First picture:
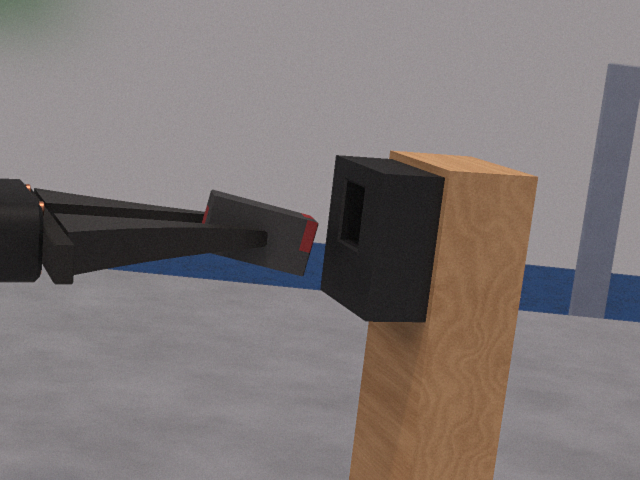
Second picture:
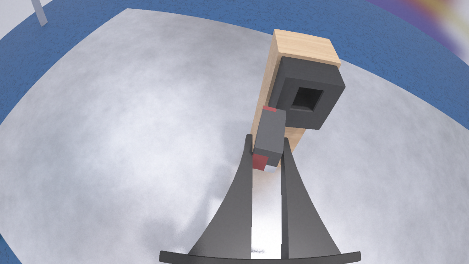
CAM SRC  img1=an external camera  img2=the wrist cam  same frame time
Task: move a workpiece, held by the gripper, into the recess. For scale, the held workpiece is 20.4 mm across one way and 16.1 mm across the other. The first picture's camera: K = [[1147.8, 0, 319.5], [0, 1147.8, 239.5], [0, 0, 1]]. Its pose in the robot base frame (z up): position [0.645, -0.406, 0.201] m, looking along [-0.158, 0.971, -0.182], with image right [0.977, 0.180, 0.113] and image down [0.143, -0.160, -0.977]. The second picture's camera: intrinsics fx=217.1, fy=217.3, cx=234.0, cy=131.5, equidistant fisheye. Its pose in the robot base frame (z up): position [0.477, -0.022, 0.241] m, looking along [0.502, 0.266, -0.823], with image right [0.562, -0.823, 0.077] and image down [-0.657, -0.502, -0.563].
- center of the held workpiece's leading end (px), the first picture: (307, 245)
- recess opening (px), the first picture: (350, 214)
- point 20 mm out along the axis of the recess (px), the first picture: (297, 211)
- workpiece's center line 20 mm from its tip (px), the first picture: (255, 232)
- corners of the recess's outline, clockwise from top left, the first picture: (345, 180), (364, 188), (356, 249), (338, 239)
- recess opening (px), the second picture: (306, 100)
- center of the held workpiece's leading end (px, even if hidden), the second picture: (271, 118)
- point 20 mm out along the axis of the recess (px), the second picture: (311, 123)
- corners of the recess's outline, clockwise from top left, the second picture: (299, 87), (323, 91), (312, 111), (290, 109)
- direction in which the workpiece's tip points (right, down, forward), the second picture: [0.22, -0.68, 0.70]
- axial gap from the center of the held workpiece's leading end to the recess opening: 6.1 mm
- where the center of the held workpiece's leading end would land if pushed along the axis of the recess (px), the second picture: (271, 112)
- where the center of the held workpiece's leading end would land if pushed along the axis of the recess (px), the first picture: (323, 246)

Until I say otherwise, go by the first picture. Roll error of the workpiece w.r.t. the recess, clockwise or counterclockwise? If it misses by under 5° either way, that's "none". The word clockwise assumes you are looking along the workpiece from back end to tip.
none

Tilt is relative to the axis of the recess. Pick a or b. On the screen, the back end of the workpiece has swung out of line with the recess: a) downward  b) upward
b

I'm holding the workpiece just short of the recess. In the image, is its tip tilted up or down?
Down

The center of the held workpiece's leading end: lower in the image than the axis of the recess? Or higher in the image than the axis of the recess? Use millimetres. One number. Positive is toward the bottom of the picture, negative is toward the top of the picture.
12.0

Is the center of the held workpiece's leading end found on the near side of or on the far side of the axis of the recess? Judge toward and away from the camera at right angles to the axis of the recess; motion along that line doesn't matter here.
far side

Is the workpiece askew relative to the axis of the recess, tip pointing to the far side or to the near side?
near side

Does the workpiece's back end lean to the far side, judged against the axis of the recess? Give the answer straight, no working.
yes
